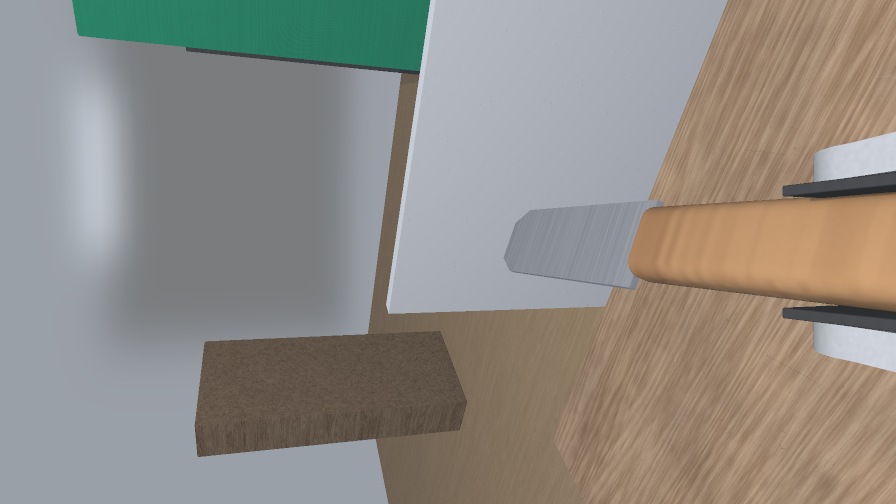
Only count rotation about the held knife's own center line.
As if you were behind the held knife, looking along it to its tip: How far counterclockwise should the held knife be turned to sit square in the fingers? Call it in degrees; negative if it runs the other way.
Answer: 20

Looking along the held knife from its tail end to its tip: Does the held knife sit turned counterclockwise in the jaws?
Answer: no

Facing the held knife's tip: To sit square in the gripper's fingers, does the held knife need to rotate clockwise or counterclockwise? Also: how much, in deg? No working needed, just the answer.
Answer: 20 deg clockwise

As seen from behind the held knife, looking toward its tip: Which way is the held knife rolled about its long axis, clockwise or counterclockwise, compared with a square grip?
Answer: clockwise
